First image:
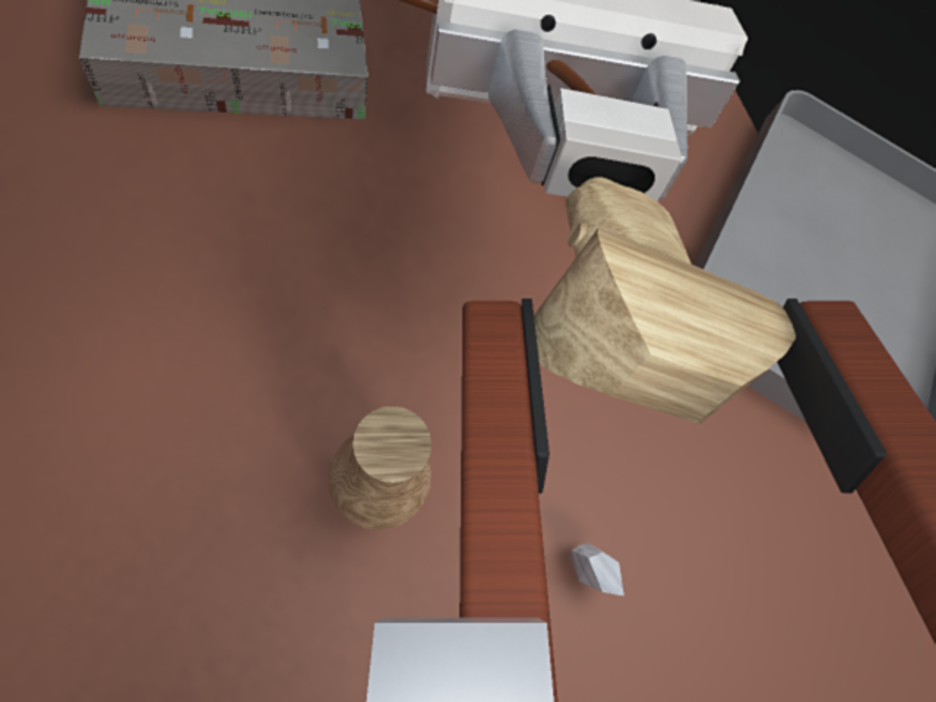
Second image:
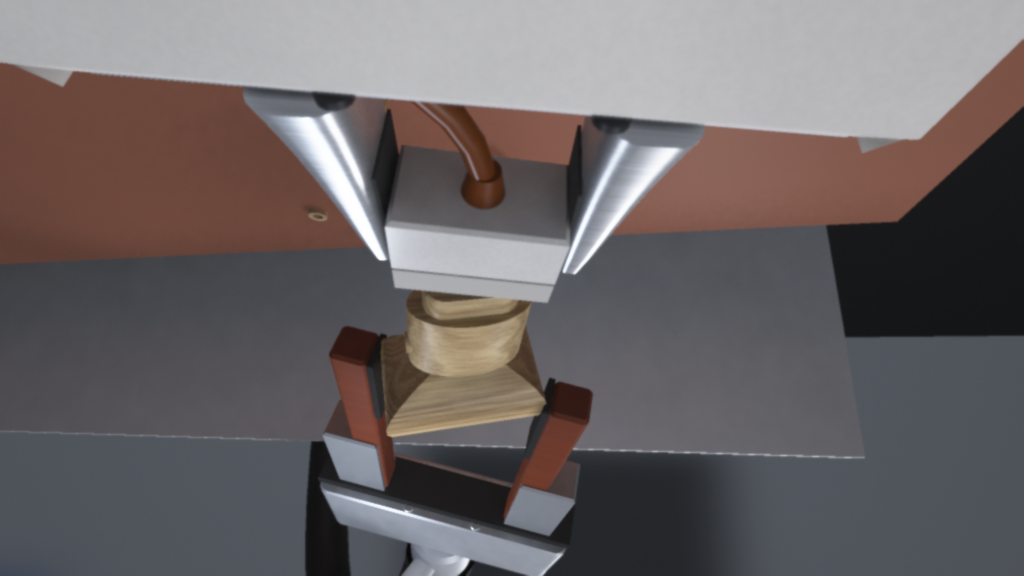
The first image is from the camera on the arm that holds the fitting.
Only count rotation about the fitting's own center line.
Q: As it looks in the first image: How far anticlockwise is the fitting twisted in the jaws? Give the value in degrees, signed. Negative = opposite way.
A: -25

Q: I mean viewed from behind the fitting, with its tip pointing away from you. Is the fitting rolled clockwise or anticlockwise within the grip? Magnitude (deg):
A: 25° clockwise

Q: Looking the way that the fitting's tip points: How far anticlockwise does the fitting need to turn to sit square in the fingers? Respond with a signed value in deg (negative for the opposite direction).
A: +25

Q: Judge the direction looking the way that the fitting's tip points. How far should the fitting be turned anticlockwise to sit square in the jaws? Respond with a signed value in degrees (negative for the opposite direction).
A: +25
